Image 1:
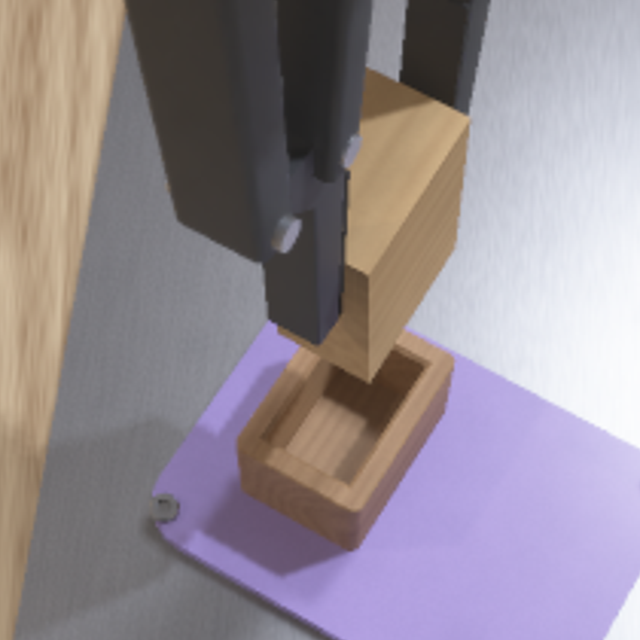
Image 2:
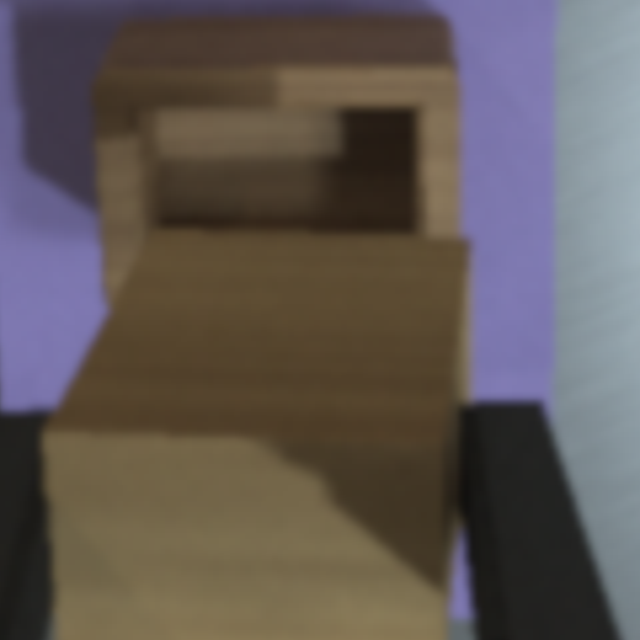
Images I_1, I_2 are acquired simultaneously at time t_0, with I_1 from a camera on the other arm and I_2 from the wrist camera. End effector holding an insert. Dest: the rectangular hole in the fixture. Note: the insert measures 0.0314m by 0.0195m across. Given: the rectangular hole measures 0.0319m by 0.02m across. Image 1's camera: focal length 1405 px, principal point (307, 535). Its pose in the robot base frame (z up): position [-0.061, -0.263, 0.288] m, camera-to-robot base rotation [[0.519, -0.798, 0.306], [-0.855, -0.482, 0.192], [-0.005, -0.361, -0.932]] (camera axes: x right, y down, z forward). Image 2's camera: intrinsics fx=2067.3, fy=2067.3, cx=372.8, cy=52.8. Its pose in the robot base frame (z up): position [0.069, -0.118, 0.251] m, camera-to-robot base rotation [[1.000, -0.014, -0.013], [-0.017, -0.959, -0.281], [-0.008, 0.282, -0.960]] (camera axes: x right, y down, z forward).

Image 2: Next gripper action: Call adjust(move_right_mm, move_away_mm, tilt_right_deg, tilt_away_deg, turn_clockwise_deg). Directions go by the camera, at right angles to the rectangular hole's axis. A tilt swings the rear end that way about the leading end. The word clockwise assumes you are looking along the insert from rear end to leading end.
adjust(-5.4, 0.3, 5, -1, 0)
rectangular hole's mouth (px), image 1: (346, 400)
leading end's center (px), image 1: (367, 290)
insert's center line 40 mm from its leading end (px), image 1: (366, 176)
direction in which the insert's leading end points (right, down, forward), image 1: [0.04, 0.28, 0.96]
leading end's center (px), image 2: (313, 325)
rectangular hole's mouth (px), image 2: (278, 193)
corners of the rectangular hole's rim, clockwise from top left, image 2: (136, 113), (415, 109), (417, 272), (144, 275)
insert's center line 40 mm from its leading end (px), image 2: (249, 533)
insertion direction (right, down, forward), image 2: [0.01, -0.28, 0.96]
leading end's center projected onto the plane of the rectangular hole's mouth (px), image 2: (324, 196)
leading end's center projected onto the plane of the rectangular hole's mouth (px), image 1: (361, 381)
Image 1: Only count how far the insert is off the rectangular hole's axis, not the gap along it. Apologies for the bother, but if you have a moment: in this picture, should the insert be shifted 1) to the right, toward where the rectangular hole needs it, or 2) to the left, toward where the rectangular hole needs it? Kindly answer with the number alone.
2
